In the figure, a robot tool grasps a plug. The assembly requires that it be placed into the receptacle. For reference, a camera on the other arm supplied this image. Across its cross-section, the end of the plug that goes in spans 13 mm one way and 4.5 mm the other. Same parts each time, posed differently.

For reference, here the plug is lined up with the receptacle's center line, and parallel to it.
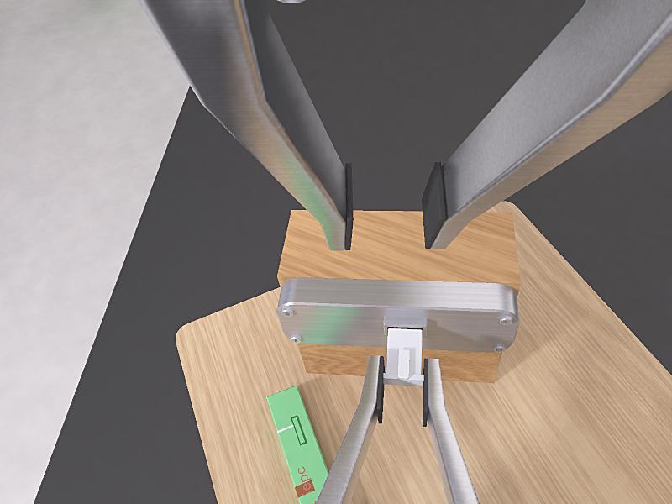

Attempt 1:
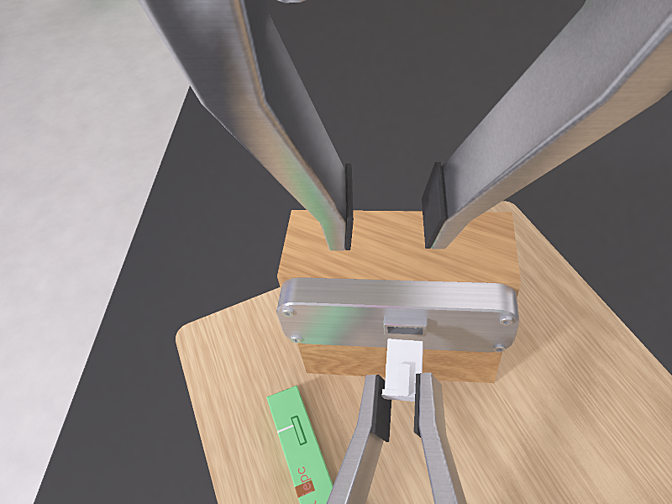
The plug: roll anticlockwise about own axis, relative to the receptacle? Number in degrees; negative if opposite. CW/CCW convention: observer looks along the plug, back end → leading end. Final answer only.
-2
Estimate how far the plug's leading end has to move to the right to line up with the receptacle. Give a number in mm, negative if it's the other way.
-0.2
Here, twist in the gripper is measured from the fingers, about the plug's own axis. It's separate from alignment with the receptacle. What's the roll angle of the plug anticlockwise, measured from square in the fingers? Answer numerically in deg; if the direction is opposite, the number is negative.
-21
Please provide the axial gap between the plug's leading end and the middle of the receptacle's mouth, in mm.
8.0 mm

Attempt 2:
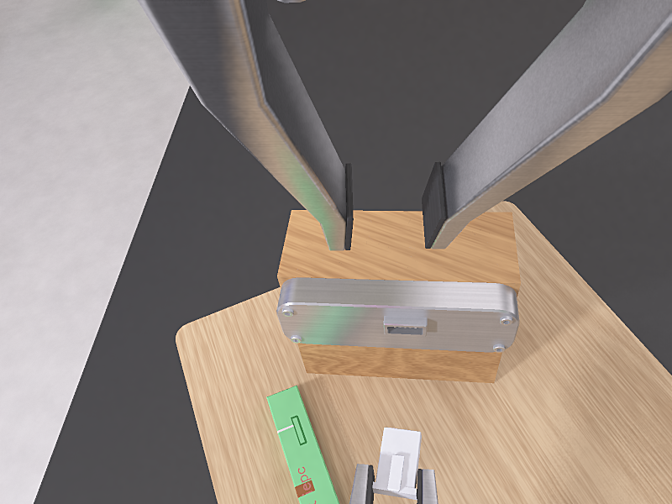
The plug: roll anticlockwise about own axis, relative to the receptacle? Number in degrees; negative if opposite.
4
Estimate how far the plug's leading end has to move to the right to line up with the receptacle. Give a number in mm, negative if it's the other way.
-0.5
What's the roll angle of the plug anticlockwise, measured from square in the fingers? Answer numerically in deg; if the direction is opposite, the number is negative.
4
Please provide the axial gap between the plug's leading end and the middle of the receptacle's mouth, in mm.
38.6 mm

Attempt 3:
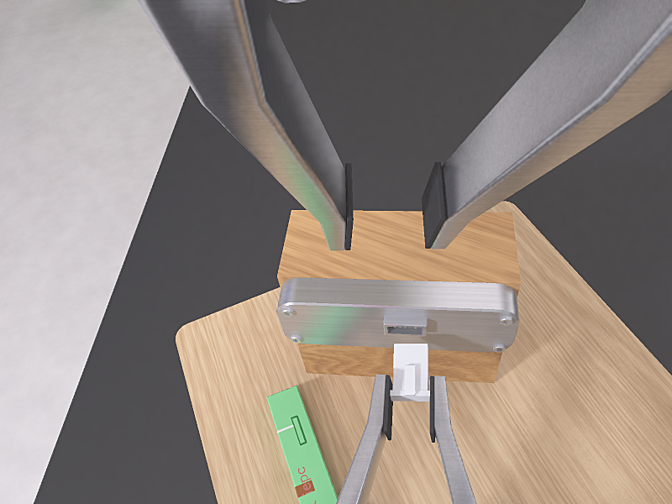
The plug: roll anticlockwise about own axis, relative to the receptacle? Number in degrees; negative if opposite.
5
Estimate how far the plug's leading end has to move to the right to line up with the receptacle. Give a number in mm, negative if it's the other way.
-2.5
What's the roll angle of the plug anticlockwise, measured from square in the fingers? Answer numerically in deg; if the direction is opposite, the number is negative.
0
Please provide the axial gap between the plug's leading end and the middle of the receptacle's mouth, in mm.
4.7 mm

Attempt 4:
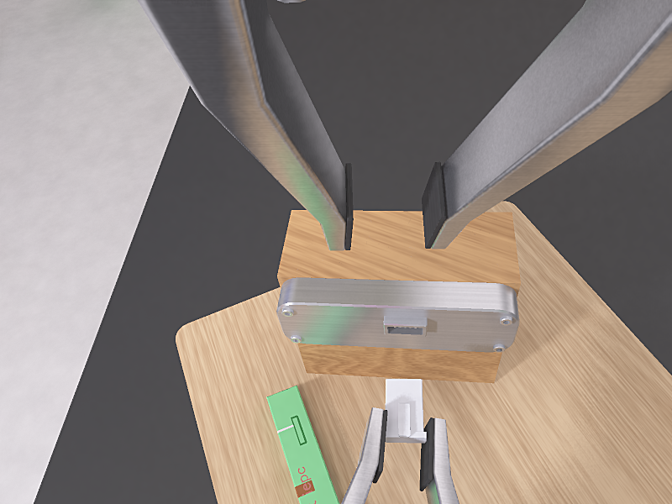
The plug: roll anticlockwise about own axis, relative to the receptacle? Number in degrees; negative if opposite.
1
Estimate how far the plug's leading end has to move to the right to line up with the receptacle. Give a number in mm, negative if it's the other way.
-0.2
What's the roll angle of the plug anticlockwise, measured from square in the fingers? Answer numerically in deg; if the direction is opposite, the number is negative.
12
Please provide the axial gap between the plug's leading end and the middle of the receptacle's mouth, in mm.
22.6 mm

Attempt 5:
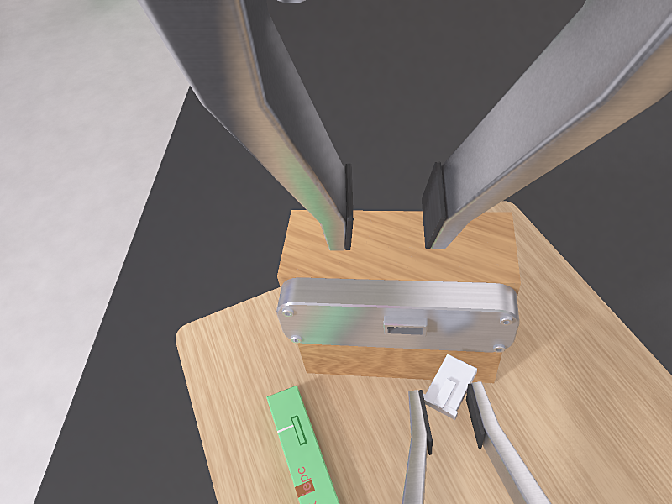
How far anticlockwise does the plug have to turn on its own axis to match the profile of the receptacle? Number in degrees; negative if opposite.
-1
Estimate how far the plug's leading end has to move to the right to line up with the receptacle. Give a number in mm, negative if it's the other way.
-22.2
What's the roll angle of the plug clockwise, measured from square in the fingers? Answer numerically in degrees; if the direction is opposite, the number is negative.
-3
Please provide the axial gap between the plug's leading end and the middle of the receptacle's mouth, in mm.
4.2 mm

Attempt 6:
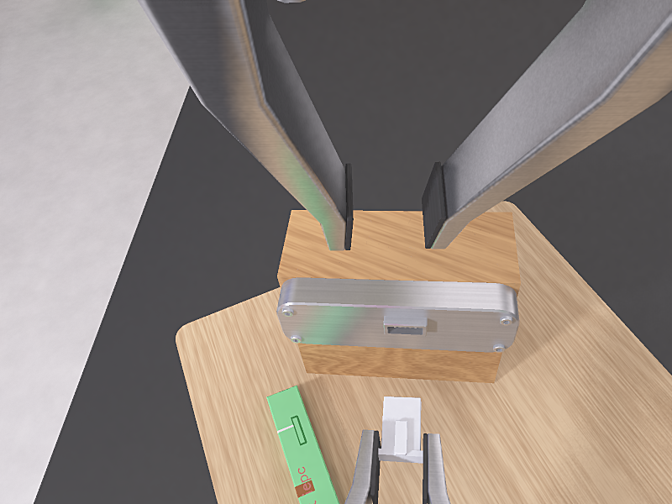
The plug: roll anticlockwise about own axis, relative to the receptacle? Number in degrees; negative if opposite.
1
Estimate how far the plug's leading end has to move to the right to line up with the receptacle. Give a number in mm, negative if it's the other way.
0.1
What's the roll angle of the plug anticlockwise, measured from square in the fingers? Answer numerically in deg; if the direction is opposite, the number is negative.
0
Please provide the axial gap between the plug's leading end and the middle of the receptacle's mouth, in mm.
29.3 mm

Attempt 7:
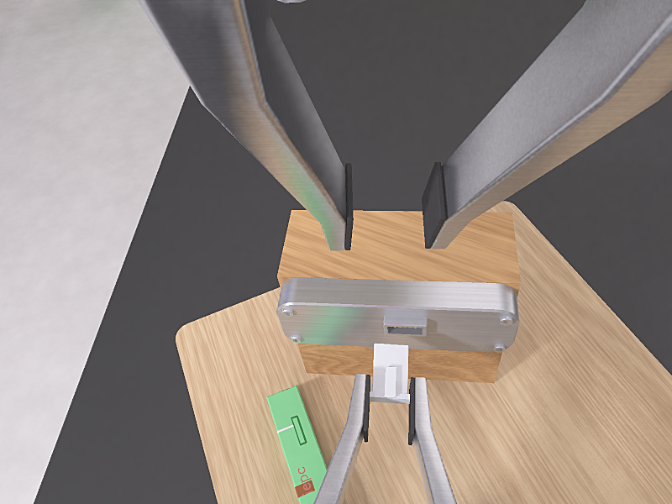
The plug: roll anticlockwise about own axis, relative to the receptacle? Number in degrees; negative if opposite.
-4
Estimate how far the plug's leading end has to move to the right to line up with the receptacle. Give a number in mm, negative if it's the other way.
5.1
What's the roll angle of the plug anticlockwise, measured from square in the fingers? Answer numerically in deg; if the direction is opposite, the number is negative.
-1
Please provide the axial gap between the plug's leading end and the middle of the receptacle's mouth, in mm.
6.9 mm
